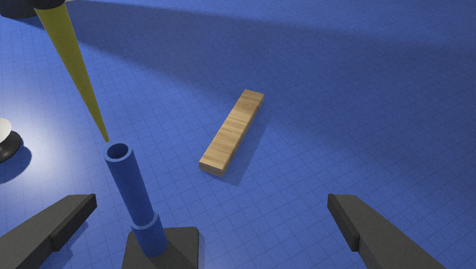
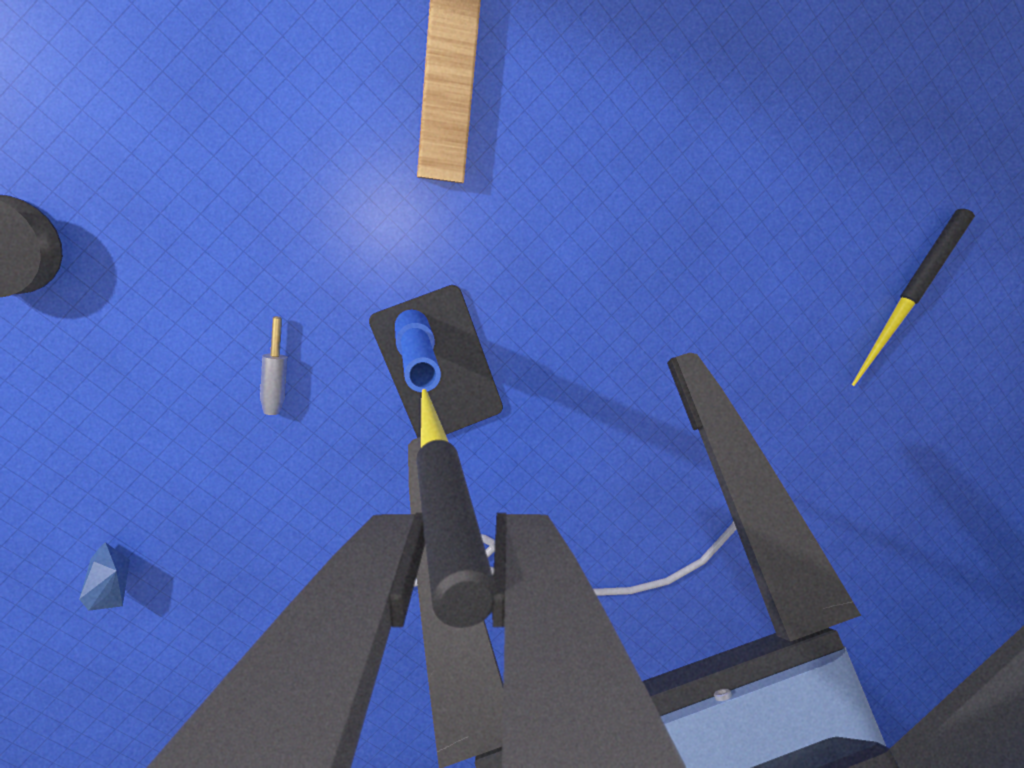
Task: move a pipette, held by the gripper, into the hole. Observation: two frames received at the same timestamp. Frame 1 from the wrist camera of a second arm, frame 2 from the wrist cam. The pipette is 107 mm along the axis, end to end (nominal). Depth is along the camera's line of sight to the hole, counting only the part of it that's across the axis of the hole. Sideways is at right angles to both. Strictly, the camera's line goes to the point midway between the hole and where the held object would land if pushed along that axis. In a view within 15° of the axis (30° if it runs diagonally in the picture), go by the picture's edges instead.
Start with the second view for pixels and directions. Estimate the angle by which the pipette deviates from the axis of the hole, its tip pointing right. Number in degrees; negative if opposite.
0

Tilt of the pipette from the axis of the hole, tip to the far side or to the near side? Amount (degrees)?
0 degrees

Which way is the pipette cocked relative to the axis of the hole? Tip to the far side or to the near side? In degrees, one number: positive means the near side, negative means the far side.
0

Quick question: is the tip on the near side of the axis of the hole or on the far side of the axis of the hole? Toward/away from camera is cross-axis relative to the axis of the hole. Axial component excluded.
Far side

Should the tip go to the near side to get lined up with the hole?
Yes

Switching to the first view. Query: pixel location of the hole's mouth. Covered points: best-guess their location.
(117, 150)

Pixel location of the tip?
(107, 140)

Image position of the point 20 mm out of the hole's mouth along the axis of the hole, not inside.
(103, 115)

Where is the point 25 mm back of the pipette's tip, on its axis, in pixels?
(85, 89)

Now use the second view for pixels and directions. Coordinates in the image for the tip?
(424, 391)

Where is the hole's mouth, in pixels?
(422, 374)

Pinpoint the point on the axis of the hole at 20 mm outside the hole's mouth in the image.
(426, 392)

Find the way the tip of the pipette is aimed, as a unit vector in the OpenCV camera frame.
[-0.19, -0.27, 0.94]

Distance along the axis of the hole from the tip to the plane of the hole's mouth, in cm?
0.9 cm

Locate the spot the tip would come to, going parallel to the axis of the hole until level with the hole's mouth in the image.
(422, 383)

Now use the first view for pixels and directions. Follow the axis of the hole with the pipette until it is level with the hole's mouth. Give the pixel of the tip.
(113, 155)

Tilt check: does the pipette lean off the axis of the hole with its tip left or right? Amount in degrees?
0 degrees
